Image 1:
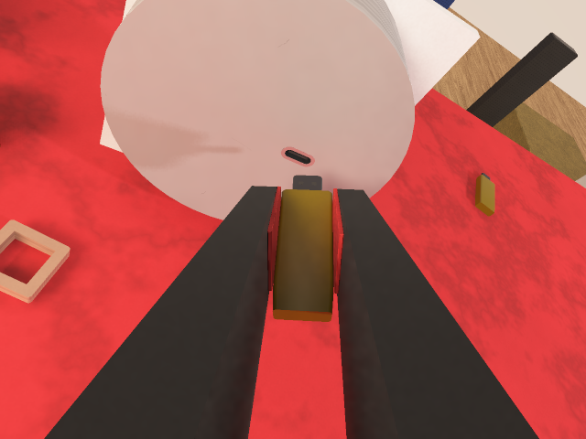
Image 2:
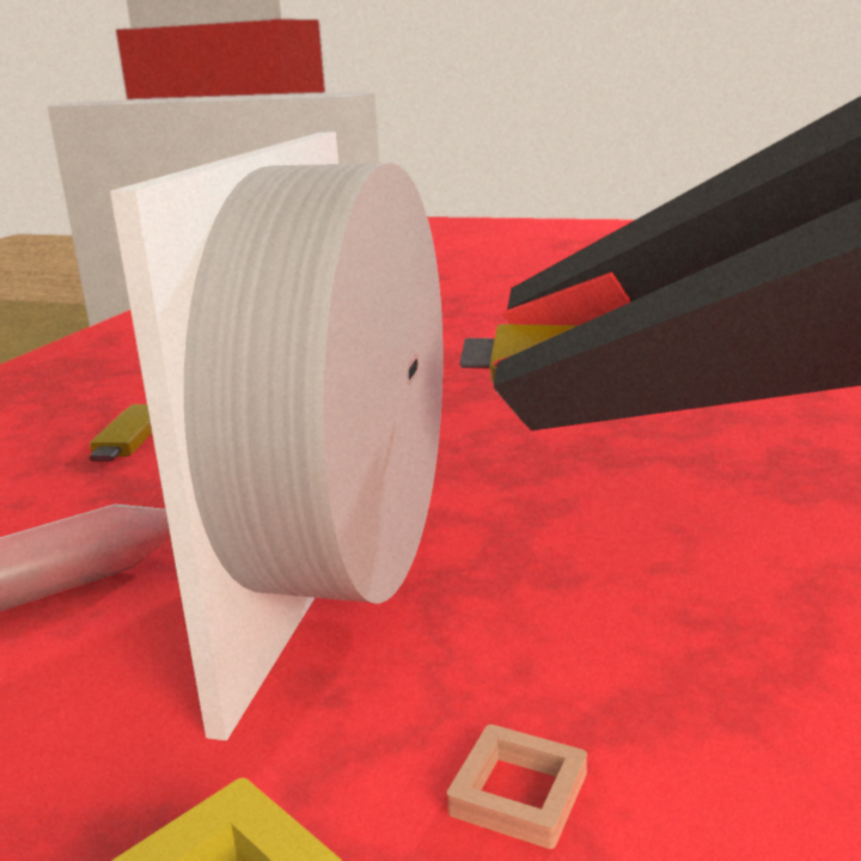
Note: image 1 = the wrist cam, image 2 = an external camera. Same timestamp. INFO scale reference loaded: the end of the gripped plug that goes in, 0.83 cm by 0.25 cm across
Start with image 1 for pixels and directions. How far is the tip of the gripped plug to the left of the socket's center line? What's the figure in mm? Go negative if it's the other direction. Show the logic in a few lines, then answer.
Leading end at (307, 177), socket at (298, 156)
Gap along the axis ≈ 11.0 mm
Pushed straight in, it lands at (308, 151)
Its miss has a component of 10.3 px to the right
Scale that way ≈ 3.26 px/mm
Offset = 10.3 / 3.26 = 3.2 mm
Answer: -3.2
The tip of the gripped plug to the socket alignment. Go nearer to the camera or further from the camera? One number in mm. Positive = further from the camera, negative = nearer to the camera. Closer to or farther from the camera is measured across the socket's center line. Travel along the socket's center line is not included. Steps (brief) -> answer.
Image 1: leading end at (307, 177), socket at (298, 156)
Image 2: leading end at (462, 352), socket at (412, 369)
Let g be the gap along the axis, d the offset away from image 1's camera, and s the offset to the right in image 1
s ≈ 3.2 mm
In image 1 it looks 5.8 mm out along the axis: 0.68 g + 0.73 d - 0.01 s = 5.8
In image 2 it looks 10.8 mm out along the axis: 0.97 g + 0.18 d + 0.17 s = 10.8
Solving: g = 11.0 mm, d = -2.2 mm
Answer: 2.2
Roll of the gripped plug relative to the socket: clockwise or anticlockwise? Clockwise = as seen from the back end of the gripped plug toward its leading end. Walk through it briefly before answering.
Across its leading end, its midline runs from (293, 177) to (321, 178)
Matched to the socket, that would run from (295, 172) to (319, 182)
So it's rolled about 28° anticlockwise
Answer: Anticlockwise
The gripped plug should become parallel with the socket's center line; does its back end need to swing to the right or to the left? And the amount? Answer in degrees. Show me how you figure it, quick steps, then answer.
Leading end at (307, 177)
30 mm back along its center line: (304, 268)
If it were straight, that would be at (304, 268)
The difference has a component of 0.0 px to the left
At about 4.18 px/mm, that's 0.0 / 4.18 = 0.0 mm
Its back end leans asin(0.0 / 30) = 0° that way
Answer: 0°
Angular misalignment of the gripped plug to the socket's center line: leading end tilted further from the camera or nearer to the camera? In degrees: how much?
0°
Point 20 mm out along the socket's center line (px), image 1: (294, 206)
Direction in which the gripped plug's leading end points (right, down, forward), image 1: [0.05, -0.79, 0.62]
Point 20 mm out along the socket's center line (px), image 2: (502, 371)
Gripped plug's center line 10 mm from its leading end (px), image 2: (508, 353)
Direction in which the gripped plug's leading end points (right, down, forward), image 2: [-0.97, -0.04, 0.22]
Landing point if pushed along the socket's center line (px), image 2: (414, 351)
